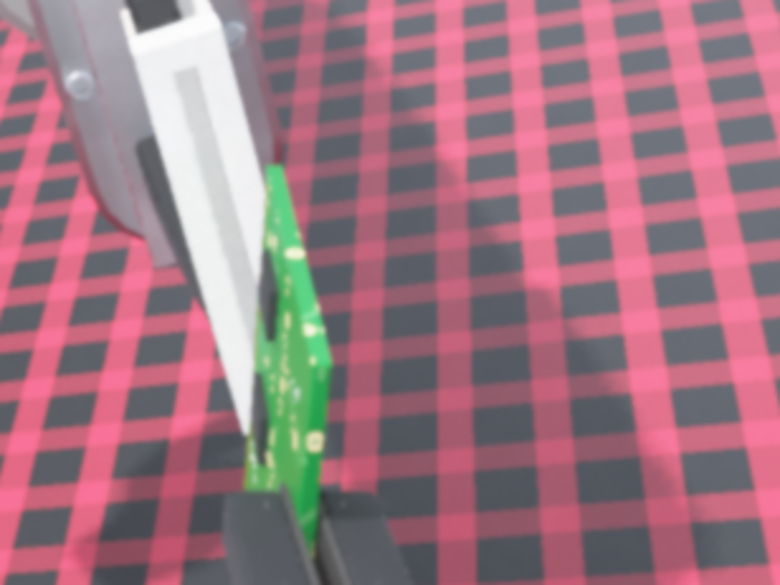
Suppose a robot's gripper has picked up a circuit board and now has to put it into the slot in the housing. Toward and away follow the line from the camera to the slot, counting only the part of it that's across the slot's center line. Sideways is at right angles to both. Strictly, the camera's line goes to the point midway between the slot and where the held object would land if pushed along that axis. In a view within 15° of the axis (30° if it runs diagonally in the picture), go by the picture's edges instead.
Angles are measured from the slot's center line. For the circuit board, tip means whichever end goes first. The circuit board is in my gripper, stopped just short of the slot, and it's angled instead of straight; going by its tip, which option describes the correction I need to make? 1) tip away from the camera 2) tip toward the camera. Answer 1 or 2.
1
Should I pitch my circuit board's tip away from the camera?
Yes.
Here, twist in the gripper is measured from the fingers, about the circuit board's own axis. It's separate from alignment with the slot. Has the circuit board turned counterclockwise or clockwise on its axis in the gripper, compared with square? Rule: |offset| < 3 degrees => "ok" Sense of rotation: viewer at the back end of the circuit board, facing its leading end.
ok
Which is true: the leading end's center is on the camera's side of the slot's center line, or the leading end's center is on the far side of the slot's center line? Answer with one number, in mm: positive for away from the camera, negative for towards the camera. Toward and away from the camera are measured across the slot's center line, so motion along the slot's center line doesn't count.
+9.0
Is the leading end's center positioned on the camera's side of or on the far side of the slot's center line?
Far side
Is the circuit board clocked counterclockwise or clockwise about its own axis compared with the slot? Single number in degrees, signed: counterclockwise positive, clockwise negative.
-17
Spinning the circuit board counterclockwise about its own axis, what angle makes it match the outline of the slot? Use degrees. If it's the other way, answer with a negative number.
+17
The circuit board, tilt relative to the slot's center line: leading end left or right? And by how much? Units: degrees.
Right, 4 degrees
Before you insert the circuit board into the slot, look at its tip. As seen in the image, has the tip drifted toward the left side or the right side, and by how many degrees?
The right side, 4 degrees
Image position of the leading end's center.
(261, 334)
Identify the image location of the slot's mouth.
(233, 242)
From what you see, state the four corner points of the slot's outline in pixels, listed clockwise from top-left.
(173, 74), (197, 67), (287, 395), (266, 401)
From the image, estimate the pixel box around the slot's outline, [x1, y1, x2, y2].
[173, 67, 287, 401]
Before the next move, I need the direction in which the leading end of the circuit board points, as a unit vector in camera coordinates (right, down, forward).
[0.05, -0.51, 0.86]
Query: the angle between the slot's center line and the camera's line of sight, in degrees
20 degrees
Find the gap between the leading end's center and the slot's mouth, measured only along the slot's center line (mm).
6.3 mm
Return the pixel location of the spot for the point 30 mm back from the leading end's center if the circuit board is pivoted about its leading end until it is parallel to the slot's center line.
(304, 451)
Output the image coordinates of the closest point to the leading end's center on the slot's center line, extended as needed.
(240, 261)
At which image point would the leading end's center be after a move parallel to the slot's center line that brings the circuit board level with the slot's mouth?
(254, 313)
